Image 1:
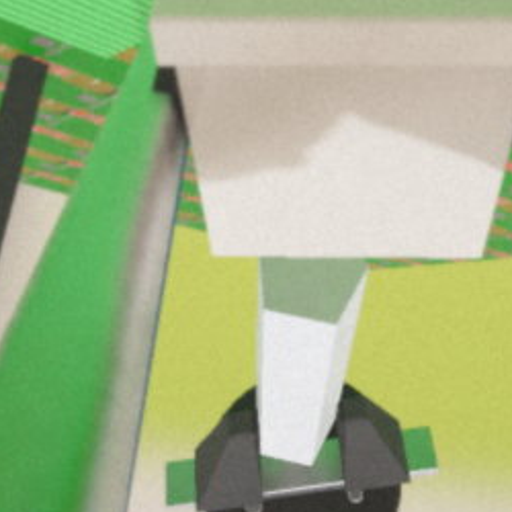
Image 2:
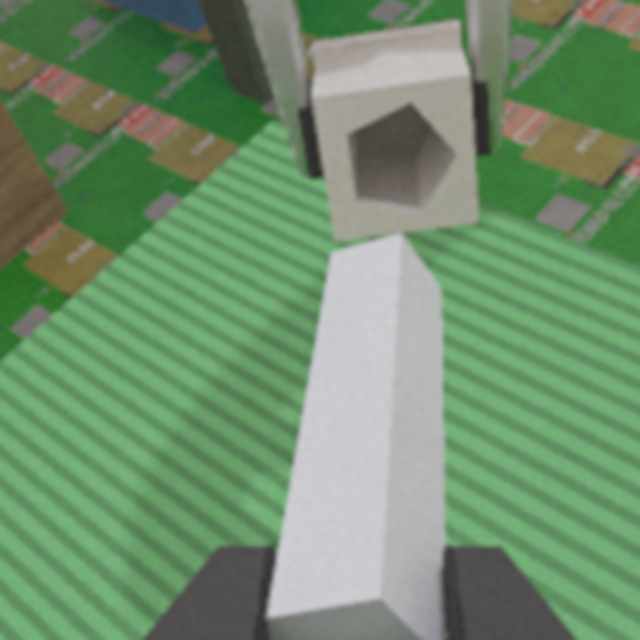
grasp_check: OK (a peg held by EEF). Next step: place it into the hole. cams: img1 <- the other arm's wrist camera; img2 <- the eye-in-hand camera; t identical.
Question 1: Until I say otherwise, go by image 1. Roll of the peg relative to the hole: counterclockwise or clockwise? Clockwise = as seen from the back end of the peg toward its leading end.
clockwise
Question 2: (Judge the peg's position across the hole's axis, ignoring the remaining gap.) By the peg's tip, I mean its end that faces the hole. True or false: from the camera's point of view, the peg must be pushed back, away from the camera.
False
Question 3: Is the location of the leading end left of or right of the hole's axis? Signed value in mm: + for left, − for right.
+6.6
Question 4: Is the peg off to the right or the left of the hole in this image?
The left
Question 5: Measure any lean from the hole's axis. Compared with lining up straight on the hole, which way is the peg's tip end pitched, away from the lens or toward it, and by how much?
Toward the lens, 2°
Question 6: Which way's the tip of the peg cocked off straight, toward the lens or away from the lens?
Toward
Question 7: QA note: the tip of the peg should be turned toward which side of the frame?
Left
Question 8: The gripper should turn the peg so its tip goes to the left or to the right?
So the tip goes to the left.
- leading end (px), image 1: (309, 270)
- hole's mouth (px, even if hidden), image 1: (344, 151)
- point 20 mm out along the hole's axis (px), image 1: (342, 216)
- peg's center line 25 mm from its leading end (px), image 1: (304, 317)
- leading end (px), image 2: (381, 286)
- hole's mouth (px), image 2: (398, 162)
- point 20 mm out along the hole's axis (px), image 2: (401, 191)
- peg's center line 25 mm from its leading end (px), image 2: (375, 347)
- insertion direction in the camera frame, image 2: [0.00, -0.64, 0.77]
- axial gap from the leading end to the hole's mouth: 54.4 mm
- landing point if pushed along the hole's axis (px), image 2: (377, 194)
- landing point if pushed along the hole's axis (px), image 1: (305, 114)
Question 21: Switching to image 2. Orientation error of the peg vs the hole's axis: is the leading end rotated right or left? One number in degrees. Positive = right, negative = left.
+4
